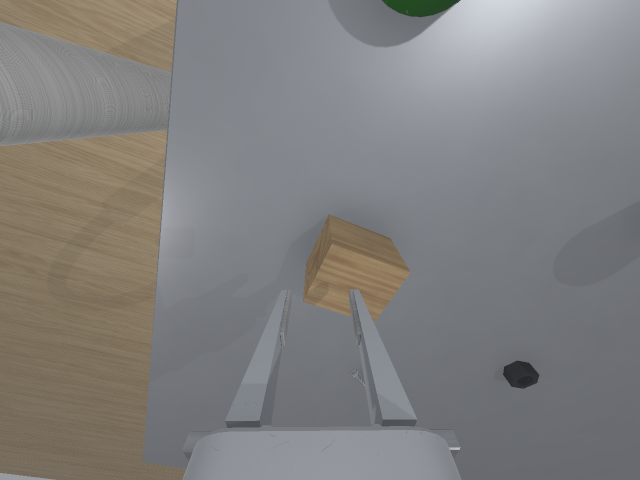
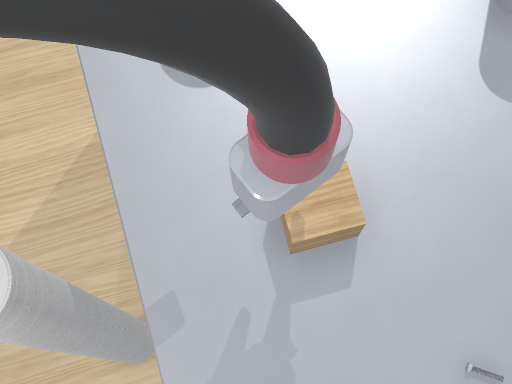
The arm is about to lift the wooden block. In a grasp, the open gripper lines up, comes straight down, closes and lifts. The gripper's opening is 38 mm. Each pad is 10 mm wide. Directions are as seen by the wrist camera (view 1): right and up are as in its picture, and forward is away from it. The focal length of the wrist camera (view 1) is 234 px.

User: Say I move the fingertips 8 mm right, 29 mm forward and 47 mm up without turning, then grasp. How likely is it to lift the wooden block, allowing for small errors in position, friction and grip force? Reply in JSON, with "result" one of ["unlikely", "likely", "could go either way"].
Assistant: {"result": "unlikely"}
